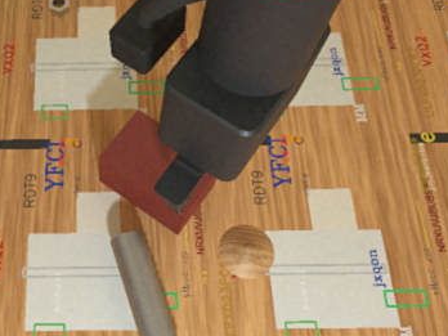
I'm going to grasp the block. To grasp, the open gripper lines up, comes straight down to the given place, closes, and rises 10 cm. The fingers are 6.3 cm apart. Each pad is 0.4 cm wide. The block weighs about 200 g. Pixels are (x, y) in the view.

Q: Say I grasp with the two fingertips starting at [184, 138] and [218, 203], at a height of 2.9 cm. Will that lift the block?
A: No
